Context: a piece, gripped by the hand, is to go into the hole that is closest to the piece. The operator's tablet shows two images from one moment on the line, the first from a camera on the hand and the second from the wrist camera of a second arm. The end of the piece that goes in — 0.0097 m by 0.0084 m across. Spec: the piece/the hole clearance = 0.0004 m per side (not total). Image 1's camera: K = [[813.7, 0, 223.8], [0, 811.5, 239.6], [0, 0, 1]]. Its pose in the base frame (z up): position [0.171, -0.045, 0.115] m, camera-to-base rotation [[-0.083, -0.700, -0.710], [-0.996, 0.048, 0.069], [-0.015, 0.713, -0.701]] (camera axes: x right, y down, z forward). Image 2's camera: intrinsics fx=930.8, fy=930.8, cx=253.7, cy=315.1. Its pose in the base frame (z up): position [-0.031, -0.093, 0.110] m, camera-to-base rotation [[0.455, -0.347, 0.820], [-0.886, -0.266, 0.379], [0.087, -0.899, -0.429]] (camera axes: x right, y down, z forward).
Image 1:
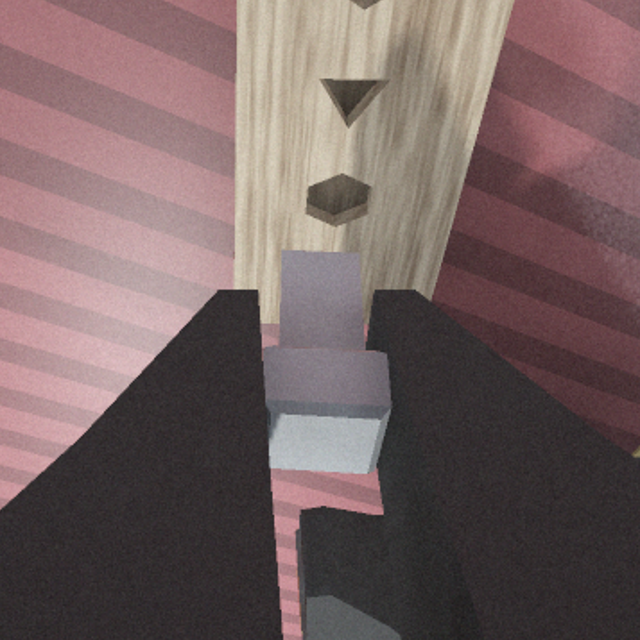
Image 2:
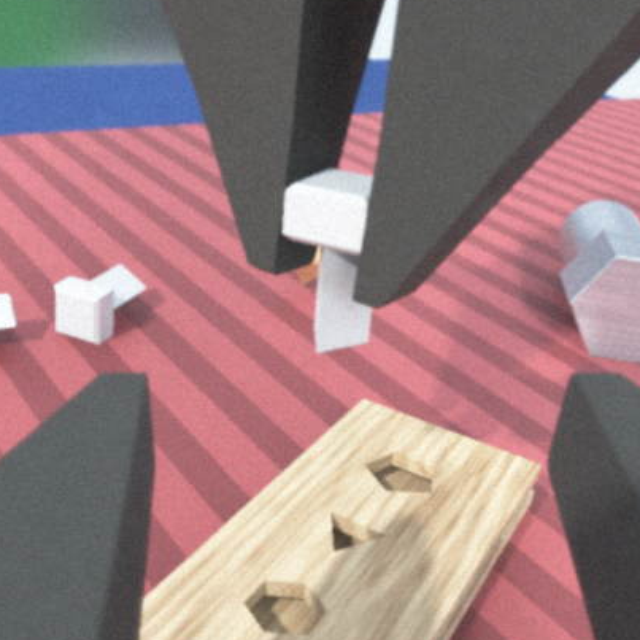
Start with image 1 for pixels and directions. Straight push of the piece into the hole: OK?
Not yet. Tilt the piece's tail end 3° right, pivoting on its tip. Move the piece 8 mm right. Then slide it straight in.
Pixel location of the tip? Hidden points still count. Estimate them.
[318, 263]
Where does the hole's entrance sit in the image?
[352, 96]
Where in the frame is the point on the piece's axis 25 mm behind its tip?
[321, 434]
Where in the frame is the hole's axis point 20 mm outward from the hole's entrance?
[366, 180]
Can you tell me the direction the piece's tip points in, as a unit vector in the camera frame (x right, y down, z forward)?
[0.07, -0.71, 0.70]
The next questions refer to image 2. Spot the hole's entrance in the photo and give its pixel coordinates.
[350, 532]
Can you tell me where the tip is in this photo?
[332, 343]
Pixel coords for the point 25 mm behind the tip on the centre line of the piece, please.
[345, 190]
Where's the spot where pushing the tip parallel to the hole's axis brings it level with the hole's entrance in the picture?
[308, 519]
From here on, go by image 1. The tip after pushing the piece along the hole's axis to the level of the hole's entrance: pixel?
[303, 102]
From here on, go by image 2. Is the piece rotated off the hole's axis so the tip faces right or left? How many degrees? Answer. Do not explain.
right, 3°
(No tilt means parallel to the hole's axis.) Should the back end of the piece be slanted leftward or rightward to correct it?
It should be slanted rightward.
